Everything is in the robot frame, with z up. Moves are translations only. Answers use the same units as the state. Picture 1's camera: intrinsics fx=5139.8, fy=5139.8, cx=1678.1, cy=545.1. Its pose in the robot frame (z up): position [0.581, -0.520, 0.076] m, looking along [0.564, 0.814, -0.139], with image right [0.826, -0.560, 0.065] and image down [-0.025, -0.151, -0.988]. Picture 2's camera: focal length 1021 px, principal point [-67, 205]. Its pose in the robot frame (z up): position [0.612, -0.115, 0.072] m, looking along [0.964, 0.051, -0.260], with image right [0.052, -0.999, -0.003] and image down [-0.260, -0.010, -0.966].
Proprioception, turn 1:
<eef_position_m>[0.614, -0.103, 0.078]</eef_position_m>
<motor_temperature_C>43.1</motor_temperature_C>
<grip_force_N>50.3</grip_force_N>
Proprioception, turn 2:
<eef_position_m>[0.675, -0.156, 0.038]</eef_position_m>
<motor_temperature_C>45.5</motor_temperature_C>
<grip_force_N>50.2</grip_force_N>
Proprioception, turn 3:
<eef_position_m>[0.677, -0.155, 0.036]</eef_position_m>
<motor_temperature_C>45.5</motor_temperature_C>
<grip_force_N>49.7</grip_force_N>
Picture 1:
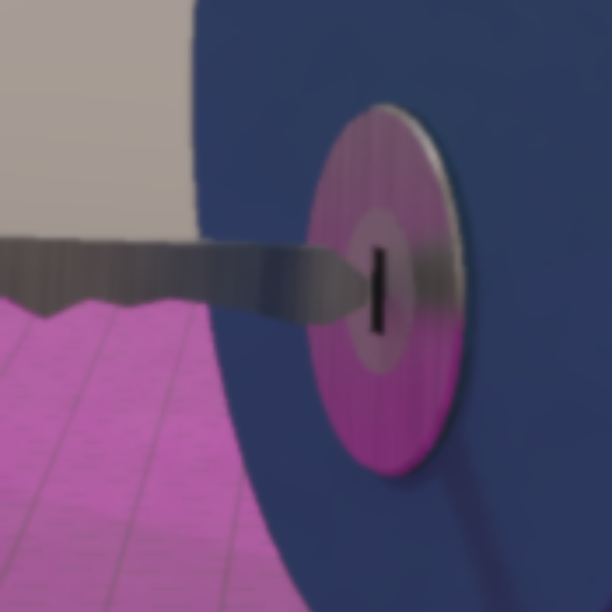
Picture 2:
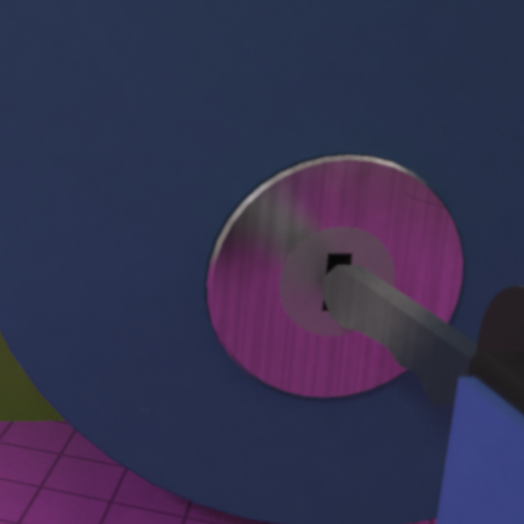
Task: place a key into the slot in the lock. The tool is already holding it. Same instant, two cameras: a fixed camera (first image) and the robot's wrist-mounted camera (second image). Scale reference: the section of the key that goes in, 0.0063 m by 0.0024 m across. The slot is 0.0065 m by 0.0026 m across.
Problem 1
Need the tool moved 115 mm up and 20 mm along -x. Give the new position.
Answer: [0.657, -0.155, 0.151]
